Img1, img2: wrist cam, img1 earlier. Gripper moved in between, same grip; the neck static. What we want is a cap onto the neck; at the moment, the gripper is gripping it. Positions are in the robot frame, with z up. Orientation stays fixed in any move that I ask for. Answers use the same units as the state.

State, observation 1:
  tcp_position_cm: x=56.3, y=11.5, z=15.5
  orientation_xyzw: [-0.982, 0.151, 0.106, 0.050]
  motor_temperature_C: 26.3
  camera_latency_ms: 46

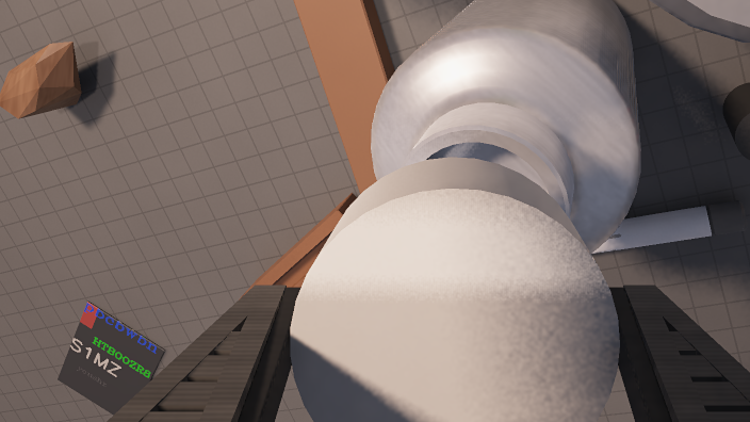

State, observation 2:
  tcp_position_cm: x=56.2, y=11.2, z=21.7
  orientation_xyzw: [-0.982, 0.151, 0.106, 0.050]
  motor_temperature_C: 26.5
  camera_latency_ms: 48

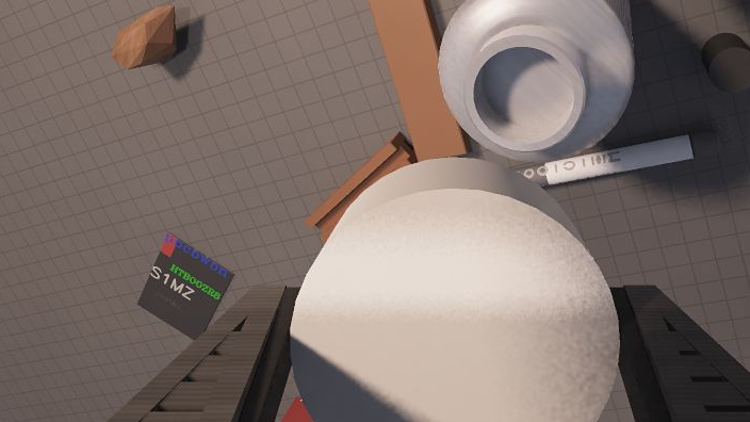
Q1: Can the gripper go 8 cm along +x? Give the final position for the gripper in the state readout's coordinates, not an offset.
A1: x=64.2, y=11.2, z=21.7
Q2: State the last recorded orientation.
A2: [-0.982, 0.151, 0.106, 0.050]
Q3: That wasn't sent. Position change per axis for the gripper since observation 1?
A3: x=-0.1, y=-0.3, z=6.2
